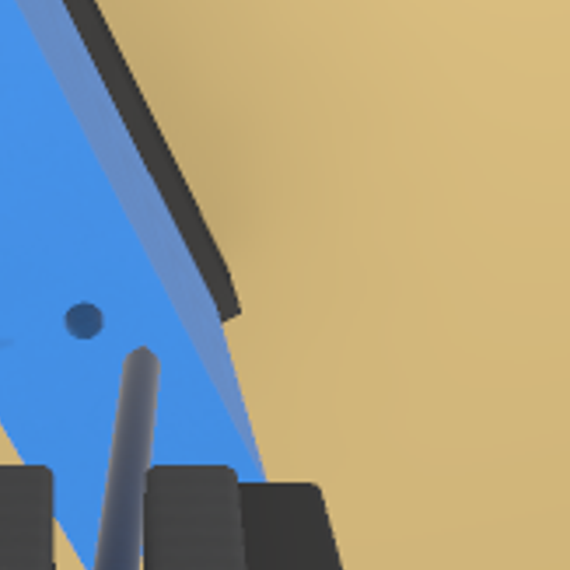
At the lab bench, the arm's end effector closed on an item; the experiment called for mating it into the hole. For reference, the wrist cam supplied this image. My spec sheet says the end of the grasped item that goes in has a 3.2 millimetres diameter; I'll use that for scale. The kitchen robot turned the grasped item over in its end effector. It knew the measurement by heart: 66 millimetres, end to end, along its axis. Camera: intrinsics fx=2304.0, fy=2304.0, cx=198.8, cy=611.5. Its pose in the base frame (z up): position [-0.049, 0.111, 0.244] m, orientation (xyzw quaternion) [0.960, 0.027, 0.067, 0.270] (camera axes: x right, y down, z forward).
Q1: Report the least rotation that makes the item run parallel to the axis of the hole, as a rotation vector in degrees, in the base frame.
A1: [5, 8, 0]

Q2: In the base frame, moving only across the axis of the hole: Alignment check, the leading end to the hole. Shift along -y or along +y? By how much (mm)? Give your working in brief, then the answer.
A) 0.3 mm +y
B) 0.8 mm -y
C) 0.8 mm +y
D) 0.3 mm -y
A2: Move right ≈ -4.7 mm, along [0.97, 0.24, 0.00]
Move to the far side ≈ -0.3 mm, along [0.24, -0.97, 0.00]
y: -4.7 × 0.24 + -0.3 × -0.97 = -0.8 mm
Final answer: B

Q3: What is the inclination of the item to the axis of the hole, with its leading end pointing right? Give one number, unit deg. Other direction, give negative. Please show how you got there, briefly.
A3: Leading end at [144, 347]
30 mm back along its center line: [127, 484]
If it were straight, that would be at [181, 518]
The difference has a component of 46.9 px left
At about 13.4 px/mm, that's 46.9 / 13.4 = 3.5 mm
Its back end leans asin(3.5 / 30) = 7° that way, so its leading end points right
Final answer: +7

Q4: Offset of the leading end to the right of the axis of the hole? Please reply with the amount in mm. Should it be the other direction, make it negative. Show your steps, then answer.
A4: Leading end at [144, 347], hole at [84, 321]
Gap along the axis ≈ 6.9 mm
Pushed straight in, it lands at [136, 314]
Its miss has a component of 53.0 px right
Scale that way ≈ 11.3 px/mm
Offset = 53.0 / 11.3 = 4.7 mm
Final answer: +4.7

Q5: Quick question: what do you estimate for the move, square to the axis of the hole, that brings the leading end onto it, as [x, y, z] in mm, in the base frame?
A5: [-4.6, -0.9, 0.0]

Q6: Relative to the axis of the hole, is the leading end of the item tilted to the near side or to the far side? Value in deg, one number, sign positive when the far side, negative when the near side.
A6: +7

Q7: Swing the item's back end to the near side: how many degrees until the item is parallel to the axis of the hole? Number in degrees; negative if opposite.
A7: -7
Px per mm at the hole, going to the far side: 10.4
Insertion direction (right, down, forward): [-0.11, -0.52, 0.84]
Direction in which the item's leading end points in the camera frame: [0.02, -0.44, 0.90]
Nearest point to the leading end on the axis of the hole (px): [89, 354]
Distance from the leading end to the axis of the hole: 4.7 mm
